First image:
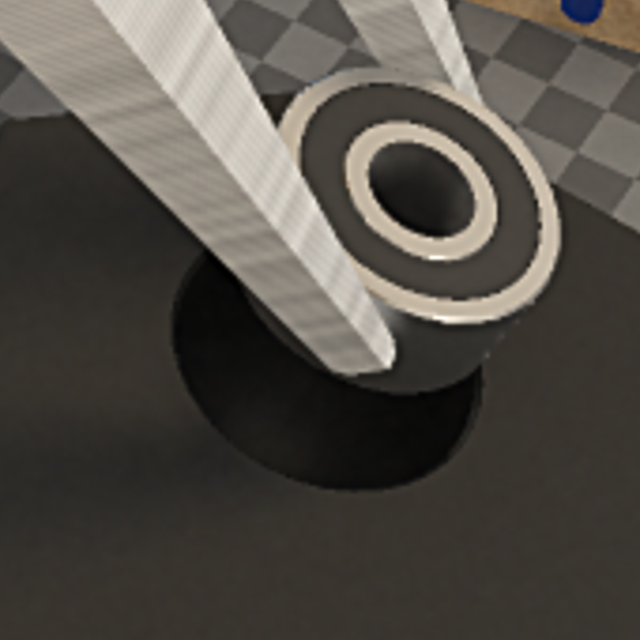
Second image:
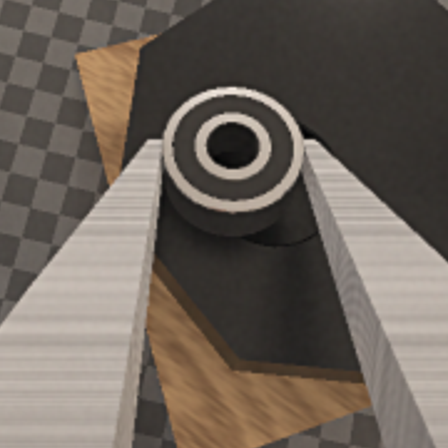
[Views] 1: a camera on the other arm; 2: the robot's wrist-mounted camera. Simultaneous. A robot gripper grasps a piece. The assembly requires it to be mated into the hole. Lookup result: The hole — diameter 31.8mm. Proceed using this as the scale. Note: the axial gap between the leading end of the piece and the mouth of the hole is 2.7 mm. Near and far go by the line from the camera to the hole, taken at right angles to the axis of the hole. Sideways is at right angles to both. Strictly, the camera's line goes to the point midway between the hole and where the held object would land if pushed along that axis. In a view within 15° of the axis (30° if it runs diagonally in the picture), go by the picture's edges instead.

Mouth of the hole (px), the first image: [329, 351]
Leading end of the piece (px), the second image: [230, 173]
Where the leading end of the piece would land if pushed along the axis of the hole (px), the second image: [229, 177]
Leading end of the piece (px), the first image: [367, 264]
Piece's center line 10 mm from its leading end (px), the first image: [408, 208]
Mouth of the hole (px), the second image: [272, 178]

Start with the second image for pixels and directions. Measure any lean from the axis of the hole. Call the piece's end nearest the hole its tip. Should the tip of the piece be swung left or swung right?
It should be swung left.

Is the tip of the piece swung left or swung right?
It's swung right.
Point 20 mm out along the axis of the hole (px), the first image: [392, 234]

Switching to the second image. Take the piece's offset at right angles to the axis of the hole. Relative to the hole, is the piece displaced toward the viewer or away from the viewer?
Toward the viewer

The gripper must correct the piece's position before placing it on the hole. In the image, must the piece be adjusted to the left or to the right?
To the right

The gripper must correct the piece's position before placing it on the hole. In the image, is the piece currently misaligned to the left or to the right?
To the left
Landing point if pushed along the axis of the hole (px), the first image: [359, 280]

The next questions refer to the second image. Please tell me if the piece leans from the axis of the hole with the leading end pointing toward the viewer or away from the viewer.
Toward

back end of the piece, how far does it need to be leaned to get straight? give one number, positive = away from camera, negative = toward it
-4°
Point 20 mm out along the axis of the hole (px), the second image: [285, 142]
